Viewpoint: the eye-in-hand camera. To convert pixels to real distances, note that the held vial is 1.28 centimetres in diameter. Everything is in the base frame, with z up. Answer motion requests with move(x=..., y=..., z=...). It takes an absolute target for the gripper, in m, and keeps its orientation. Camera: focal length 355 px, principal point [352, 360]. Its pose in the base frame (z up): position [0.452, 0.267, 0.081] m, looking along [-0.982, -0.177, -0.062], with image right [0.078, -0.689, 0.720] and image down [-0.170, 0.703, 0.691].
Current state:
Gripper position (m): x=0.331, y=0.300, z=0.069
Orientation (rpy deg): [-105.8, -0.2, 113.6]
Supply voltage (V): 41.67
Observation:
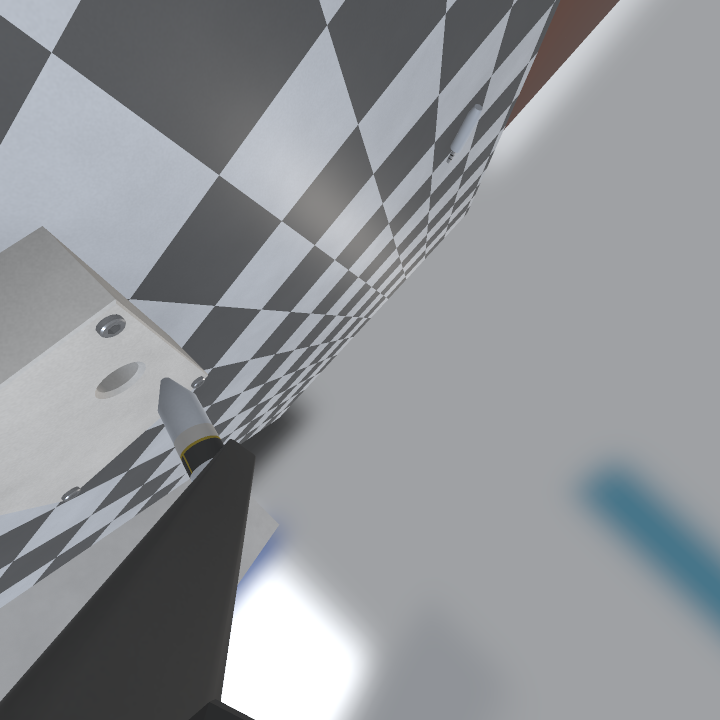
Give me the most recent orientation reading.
[-105.8, -0.2, 113.6]
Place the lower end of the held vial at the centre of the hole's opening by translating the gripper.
move(x=0.345, y=0.306, z=0.065)
